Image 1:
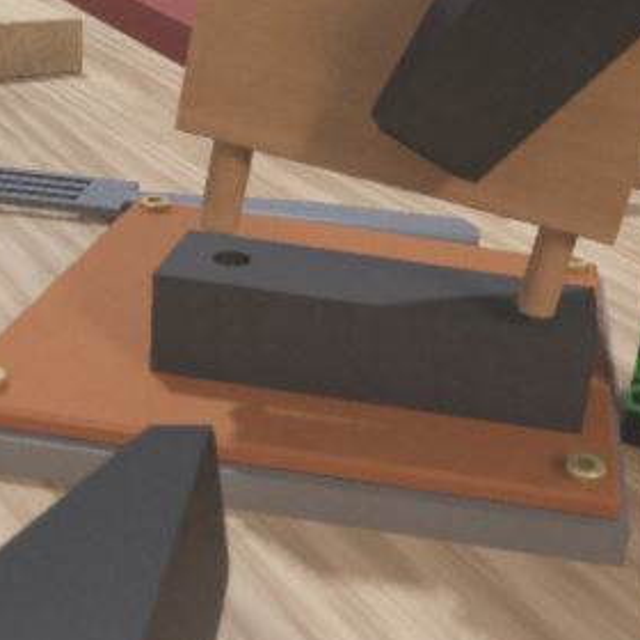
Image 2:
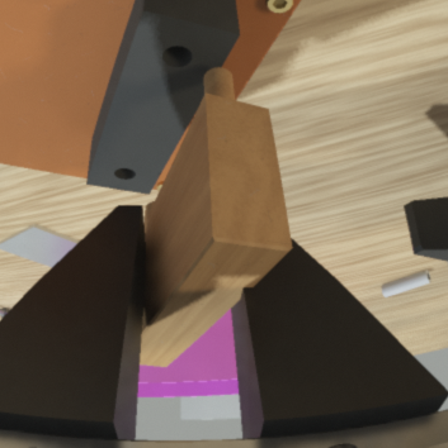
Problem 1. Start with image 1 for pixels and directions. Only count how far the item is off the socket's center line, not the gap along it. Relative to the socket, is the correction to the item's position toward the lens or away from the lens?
Away from the lens
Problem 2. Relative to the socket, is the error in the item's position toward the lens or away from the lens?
Toward the lens
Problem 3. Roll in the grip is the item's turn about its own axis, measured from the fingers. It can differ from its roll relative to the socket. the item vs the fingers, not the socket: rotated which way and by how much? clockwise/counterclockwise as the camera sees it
clockwise, 18°
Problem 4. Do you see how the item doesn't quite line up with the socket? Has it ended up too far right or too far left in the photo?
It's ended up too far left.
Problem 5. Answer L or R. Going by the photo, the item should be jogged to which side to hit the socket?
R
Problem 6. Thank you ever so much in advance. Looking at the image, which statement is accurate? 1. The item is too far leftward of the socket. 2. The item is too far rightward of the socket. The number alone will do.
1
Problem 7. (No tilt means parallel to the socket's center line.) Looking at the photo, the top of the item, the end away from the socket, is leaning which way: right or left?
right
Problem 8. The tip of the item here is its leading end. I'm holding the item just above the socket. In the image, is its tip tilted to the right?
No
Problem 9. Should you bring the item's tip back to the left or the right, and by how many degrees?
The right, 7°
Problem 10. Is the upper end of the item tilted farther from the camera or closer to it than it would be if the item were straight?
farther
